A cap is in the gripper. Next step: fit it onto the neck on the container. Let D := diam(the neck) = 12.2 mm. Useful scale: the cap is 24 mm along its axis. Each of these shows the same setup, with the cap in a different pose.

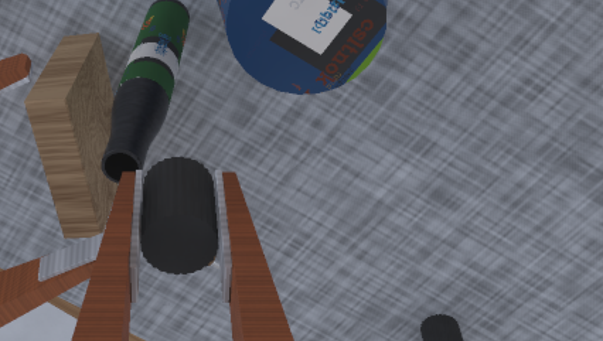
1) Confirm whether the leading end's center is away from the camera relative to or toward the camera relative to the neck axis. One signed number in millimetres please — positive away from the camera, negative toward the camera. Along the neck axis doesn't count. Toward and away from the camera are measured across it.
-5.9
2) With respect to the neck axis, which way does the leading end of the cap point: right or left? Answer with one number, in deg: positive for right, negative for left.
-7
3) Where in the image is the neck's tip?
(121, 167)
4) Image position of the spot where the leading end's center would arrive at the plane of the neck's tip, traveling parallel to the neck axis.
(182, 165)

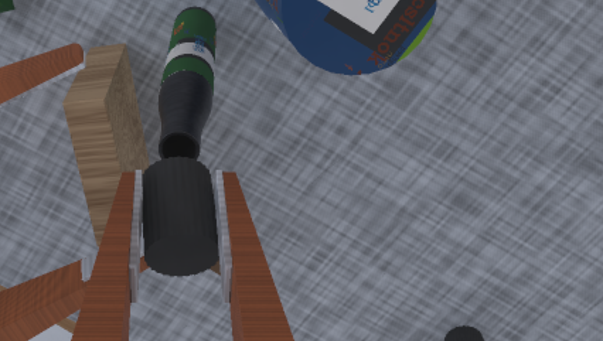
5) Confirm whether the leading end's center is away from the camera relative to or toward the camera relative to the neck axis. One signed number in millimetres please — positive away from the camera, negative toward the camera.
+1.5
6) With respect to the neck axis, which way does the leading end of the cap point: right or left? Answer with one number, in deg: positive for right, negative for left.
-10
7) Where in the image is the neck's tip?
(179, 150)
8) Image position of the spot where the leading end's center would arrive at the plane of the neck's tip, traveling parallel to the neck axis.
(179, 154)

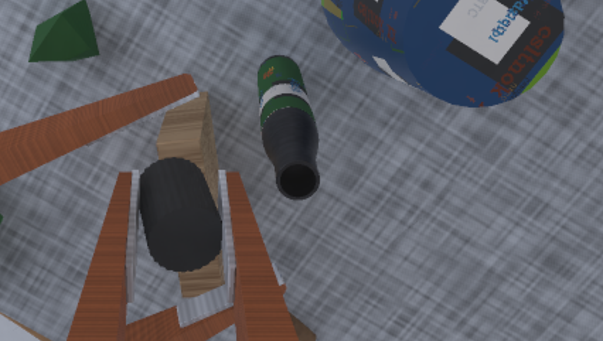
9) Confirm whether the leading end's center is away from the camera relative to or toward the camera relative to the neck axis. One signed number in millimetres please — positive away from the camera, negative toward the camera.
-0.6
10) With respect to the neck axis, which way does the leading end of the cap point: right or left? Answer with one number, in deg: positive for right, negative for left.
-15
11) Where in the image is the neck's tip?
(298, 180)
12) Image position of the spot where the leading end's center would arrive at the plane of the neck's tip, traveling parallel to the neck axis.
(174, 174)
